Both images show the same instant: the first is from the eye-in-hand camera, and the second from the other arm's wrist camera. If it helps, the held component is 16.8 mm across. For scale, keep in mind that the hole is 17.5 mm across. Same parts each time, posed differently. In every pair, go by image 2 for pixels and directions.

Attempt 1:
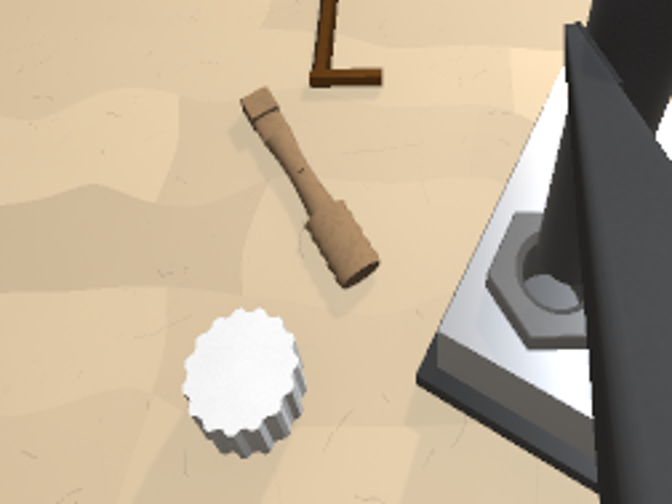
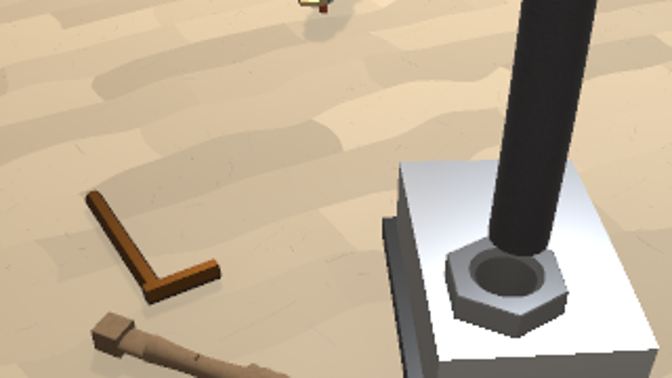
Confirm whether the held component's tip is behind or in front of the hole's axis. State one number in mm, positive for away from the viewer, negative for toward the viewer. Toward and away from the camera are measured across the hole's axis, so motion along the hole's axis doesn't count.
1.5

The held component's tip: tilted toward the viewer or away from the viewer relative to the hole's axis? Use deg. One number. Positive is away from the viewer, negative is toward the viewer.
1
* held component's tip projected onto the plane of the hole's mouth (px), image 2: [513, 269]

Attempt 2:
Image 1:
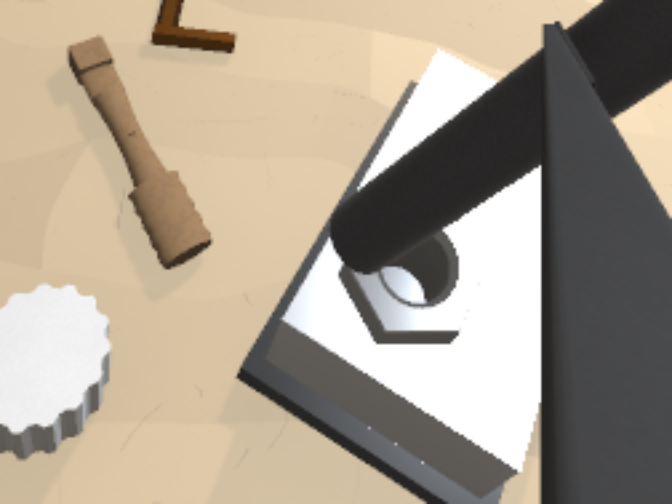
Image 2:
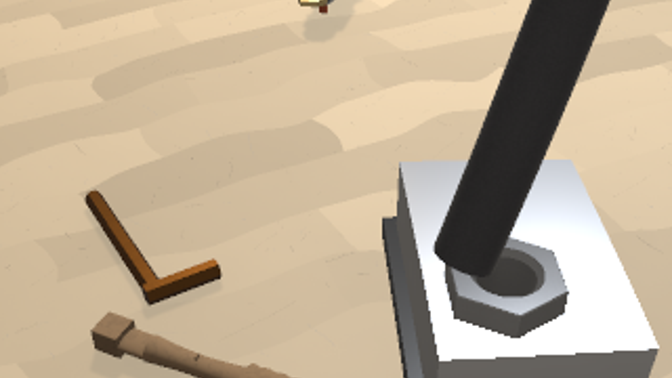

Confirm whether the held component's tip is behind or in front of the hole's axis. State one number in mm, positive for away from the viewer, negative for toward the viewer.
-11.4

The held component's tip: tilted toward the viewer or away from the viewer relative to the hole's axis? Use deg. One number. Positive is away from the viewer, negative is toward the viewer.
-13
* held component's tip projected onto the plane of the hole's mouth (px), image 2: [459, 292]

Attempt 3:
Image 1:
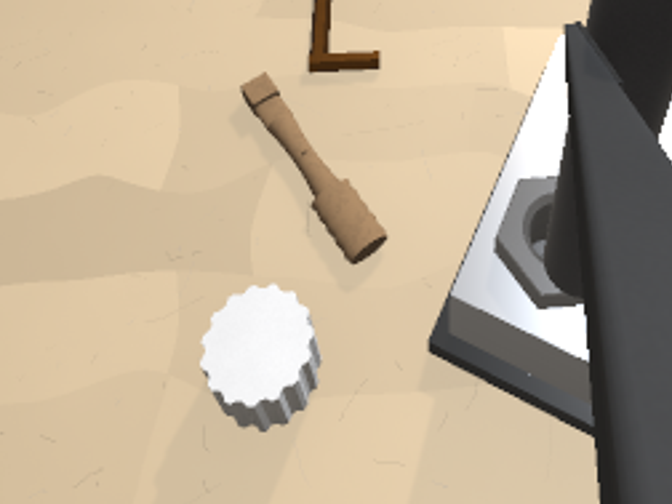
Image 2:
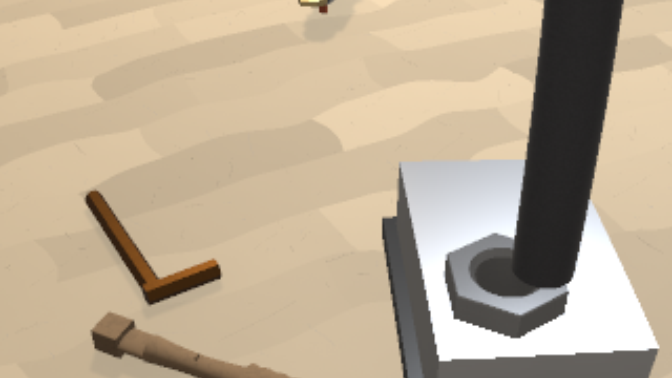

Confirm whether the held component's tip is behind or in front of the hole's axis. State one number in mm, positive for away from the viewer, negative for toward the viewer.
-8.4

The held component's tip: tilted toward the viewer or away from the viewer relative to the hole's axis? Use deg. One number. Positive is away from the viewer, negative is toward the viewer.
0
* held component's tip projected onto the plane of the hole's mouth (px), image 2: [536, 297]
